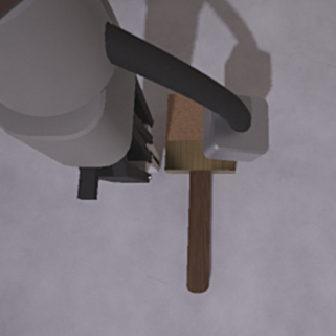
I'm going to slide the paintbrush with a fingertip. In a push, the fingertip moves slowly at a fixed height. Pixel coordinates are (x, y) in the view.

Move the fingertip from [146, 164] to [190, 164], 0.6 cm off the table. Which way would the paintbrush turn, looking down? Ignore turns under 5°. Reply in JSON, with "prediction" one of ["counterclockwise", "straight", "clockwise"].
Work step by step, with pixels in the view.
In the view, it goes mostly right.
The center of mass is at [200, 165].
The push's line passes through the center of mass.
Pushing right, through the center of mass, slides it with almost no turn.
Answer: {"prediction": "straight"}
